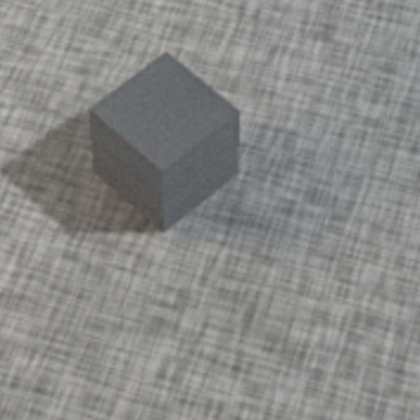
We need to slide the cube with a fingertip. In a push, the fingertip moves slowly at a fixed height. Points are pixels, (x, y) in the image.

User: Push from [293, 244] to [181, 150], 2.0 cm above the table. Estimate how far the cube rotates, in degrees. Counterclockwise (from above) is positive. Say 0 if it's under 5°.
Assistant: 0
